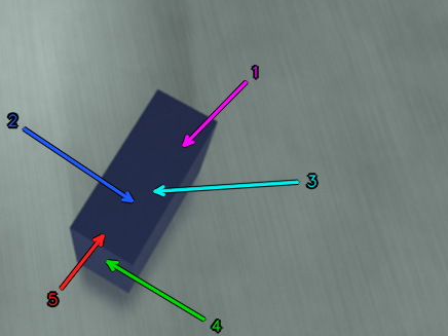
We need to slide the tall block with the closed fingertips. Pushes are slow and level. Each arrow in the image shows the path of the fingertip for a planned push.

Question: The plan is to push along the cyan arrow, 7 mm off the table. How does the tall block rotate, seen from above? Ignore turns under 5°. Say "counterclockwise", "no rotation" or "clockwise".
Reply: counterclockwise
